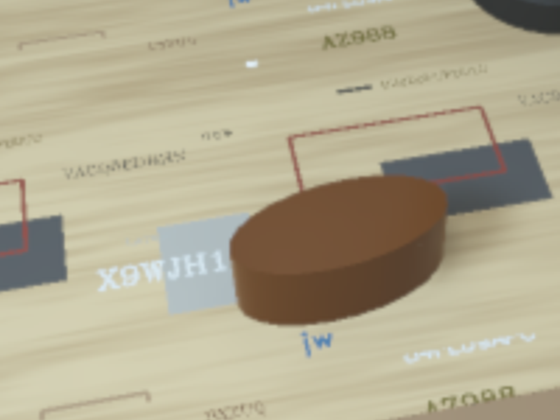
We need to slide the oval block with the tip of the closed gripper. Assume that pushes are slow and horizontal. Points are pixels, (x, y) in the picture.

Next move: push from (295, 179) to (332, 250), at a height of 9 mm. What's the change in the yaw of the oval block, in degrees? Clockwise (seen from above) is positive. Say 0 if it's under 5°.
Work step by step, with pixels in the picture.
In the picture, it goes mostly down.
The center of mass is at (340, 250). Projected to the push's height, it's at (340, 263).
The push's line passes through the center of mass.
Pushing down, through the center of mass, slides it with almost no turn.
Answer: 0
